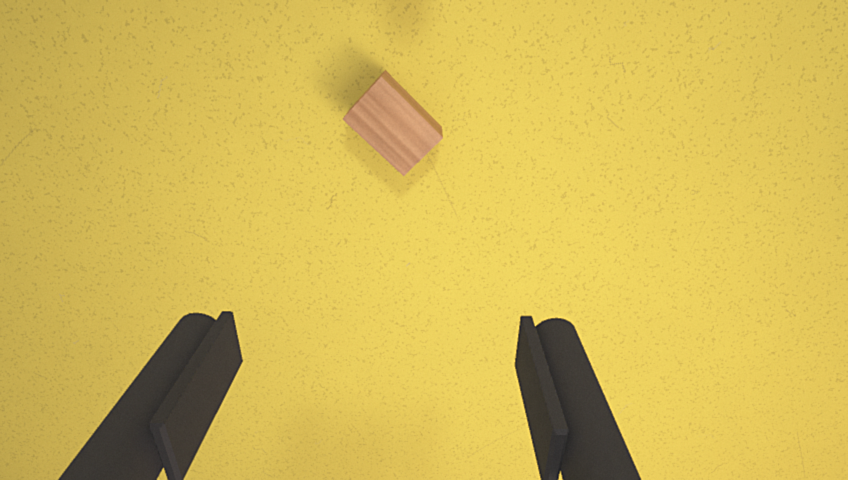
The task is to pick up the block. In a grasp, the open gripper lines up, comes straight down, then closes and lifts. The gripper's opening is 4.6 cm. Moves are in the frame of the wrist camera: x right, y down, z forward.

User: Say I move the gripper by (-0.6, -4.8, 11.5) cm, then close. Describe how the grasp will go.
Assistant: It slips out as the fingers close.

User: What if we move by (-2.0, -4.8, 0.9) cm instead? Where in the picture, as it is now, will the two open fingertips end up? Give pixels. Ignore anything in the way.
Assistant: (147, 63) and (396, 66)

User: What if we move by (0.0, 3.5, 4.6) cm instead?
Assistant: (306, 436) and (483, 439)
